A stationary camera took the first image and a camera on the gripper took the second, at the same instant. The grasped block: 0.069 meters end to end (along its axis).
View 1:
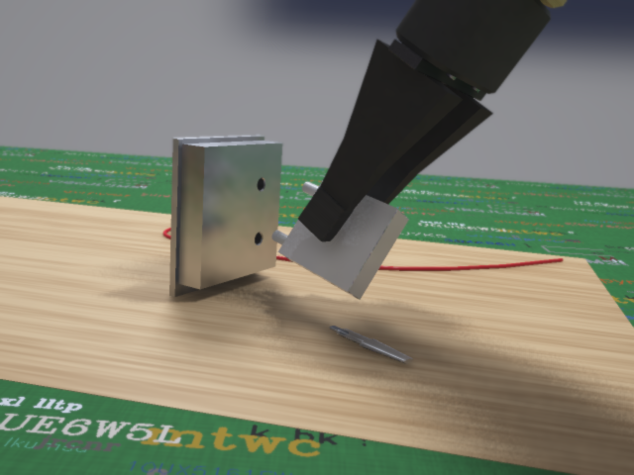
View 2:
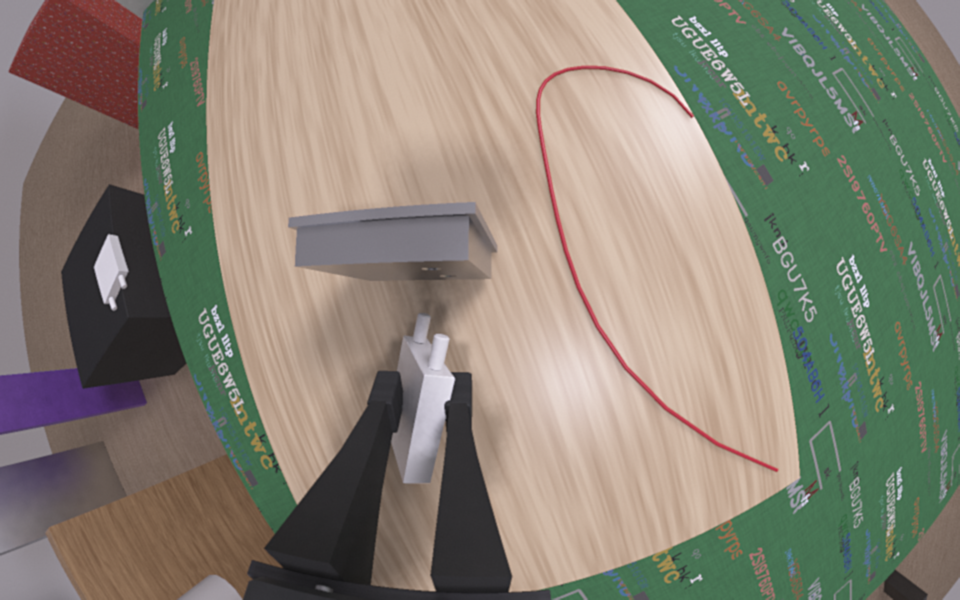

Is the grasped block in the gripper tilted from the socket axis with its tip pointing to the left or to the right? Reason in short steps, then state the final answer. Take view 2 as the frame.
Tip at [432, 324]
50 mm back along its center line: [412, 421]
If it were straight, that would be at [434, 433]
The difference has a component of 22.1 px to the left
At about 2.12 px/mm, that's 22.1 / 2.12 = 10.4 mm
Its rear end leans asin(10.4 / 50) = 12° that way, so its tip points to the right
=> Right
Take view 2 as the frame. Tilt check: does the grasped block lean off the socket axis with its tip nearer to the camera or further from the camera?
Nearer
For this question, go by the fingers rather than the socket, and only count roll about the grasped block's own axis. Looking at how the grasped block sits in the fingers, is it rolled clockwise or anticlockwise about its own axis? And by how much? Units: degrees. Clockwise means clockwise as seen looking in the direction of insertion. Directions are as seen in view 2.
Clockwise, 21 deg
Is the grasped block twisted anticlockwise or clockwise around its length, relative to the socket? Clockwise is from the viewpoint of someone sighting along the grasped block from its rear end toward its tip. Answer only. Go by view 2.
Clockwise
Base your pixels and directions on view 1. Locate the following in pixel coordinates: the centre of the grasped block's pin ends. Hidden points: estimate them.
[290, 210]
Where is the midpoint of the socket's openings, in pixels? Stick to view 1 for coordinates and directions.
[260, 211]
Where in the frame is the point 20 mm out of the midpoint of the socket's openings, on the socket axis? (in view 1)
[288, 216]
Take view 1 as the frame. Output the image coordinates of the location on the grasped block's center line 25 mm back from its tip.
[320, 225]
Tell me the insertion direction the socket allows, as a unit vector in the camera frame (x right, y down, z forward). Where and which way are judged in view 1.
[-0.84, -0.17, 0.52]
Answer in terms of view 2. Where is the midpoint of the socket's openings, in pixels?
[440, 272]
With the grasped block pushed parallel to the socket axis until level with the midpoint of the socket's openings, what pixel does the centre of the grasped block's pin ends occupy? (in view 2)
[432, 272]
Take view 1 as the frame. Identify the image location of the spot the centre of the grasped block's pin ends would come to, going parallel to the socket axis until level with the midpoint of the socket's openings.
[257, 205]
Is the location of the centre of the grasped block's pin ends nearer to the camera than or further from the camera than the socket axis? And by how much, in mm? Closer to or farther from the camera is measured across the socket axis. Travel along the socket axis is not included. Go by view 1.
Nearer, 3.4 mm
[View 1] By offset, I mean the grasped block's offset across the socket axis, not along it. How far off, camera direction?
3.4 mm too close to the camera.
